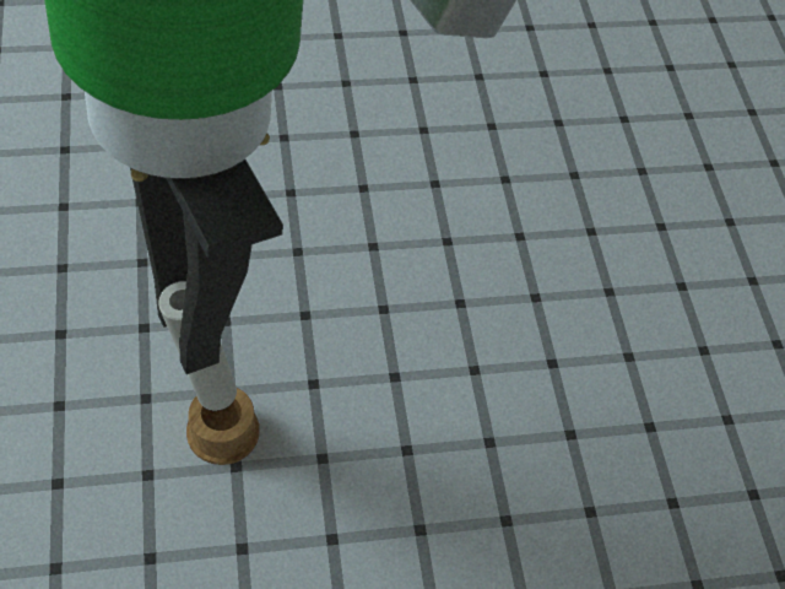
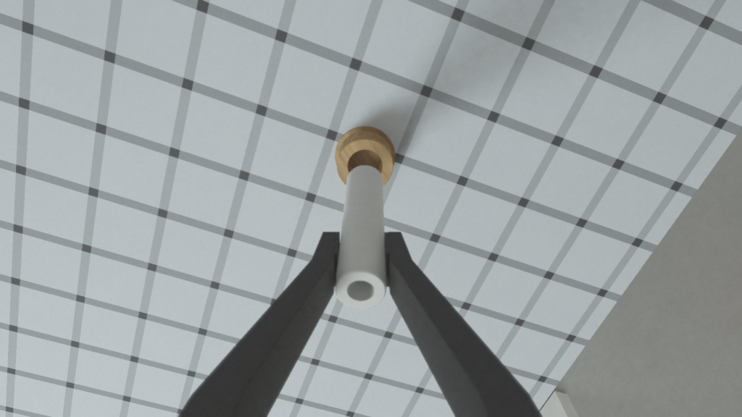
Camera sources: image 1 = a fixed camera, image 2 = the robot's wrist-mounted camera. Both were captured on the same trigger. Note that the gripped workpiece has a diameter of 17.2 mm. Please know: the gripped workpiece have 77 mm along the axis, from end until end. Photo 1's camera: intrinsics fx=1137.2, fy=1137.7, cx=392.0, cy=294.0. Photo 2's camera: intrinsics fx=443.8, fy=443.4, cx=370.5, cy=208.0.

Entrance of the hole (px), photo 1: [221, 412]
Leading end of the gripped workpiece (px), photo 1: [217, 392]
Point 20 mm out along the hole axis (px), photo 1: [219, 390]
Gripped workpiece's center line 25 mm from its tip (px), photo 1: [206, 365]
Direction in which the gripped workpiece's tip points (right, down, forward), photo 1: [0.04, 0.53, 0.85]
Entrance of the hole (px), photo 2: [365, 166]
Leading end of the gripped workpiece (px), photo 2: [364, 181]
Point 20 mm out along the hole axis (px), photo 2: [364, 180]
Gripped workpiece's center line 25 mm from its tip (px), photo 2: [363, 208]
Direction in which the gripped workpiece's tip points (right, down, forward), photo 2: [0.01, -0.53, 0.85]
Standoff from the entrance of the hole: 19.2 mm
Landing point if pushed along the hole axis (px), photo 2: [364, 168]
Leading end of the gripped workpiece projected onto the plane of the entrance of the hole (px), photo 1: [219, 413]

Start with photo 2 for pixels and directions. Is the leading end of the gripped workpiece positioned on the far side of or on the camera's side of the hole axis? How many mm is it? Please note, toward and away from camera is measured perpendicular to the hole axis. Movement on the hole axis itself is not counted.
1.0 mm to the far side

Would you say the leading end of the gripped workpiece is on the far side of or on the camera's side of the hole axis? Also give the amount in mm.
1.0 mm to the far side

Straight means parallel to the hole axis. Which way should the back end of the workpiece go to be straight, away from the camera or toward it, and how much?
Toward the camera, 7 degrees.

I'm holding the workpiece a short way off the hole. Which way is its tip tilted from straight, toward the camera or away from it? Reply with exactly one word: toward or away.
toward

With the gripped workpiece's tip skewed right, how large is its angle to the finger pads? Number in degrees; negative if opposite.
1
